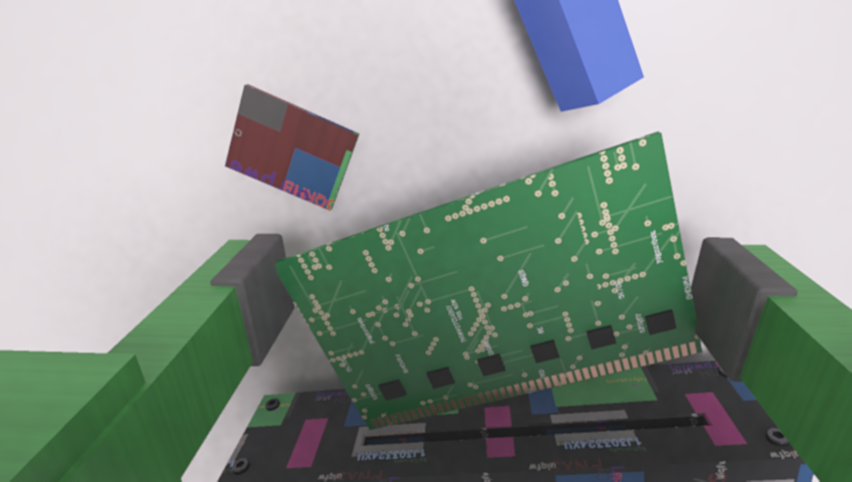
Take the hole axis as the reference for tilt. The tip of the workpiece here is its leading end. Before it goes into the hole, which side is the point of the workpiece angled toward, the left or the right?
It's angled toward the right.

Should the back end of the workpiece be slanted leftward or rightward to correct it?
It should be slanted rightward.

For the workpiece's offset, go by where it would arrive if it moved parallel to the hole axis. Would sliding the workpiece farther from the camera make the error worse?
Yes

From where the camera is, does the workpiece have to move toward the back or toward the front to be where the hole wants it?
front
